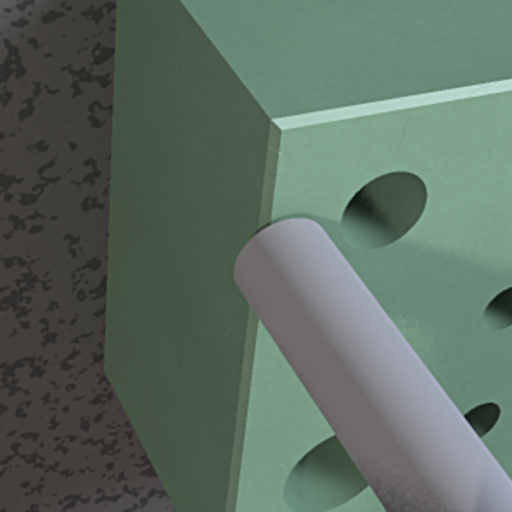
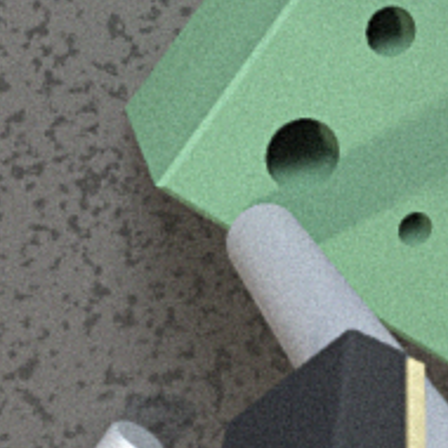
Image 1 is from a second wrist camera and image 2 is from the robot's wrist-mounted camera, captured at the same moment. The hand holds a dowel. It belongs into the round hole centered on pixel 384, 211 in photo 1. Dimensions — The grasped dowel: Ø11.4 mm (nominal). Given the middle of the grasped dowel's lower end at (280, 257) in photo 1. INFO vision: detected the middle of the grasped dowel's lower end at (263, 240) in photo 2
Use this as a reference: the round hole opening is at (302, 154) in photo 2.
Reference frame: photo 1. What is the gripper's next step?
Move the dowel 12.7 mm right and 5.6 mm to the far side. Then guide it straight in.

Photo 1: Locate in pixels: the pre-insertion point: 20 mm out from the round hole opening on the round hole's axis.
(470, 318)

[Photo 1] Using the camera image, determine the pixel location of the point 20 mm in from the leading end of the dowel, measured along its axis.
(365, 377)

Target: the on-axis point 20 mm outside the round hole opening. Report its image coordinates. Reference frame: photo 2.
(339, 197)

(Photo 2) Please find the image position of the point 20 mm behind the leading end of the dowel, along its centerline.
(300, 292)

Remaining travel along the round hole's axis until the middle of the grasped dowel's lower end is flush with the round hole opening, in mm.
1.3 mm

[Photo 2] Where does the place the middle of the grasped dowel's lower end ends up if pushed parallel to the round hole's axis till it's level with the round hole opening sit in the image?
(261, 236)

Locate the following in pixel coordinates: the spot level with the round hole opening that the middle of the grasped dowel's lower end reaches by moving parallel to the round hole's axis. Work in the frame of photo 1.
(275, 250)

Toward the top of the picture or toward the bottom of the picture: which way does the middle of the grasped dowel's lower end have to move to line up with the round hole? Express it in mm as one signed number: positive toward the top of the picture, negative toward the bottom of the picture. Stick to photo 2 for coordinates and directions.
+12.2

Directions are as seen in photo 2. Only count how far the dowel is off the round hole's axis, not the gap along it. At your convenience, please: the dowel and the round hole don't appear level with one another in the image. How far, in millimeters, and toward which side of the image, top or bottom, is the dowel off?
Toward the bottom, 12.2 mm
